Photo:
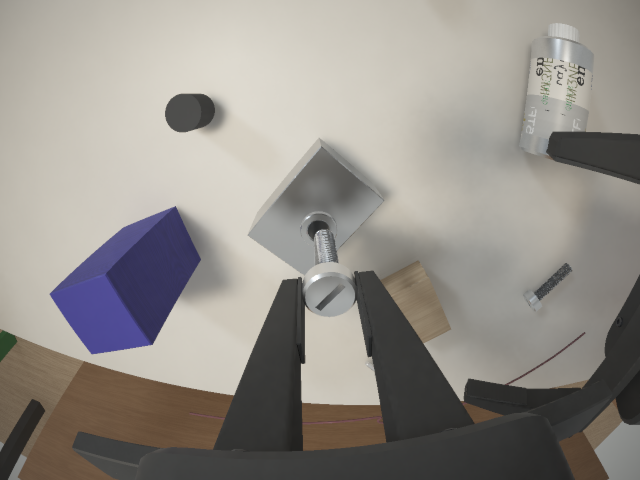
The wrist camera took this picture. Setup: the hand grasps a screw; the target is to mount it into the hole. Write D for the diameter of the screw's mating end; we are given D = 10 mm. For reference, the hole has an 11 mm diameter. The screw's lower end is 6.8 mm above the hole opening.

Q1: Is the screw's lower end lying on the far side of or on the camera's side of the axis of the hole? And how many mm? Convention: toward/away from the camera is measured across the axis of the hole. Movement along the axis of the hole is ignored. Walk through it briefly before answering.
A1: Tip at [324, 238], hole at [318, 231]
Gap along the axis ≈ 6.8 mm
Pushed straight in, it lands at [323, 232]
Its miss has a component of 1.9 px away from the camera
Scale that way ≈ 1.87 px/mm
Offset = 1.9 / 1.87 = 1.0 mm
Answer: far side, 1.0 mm
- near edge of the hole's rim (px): [317, 220]
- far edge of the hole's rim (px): [319, 241]
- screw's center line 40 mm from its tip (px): [328, 284]
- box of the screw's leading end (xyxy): [314, 229, 334, 247]
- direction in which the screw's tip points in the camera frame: [-0.03, -0.42, 0.91]
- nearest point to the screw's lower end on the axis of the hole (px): [319, 236]
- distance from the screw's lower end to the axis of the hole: 2.5 mm
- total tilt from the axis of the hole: 0°
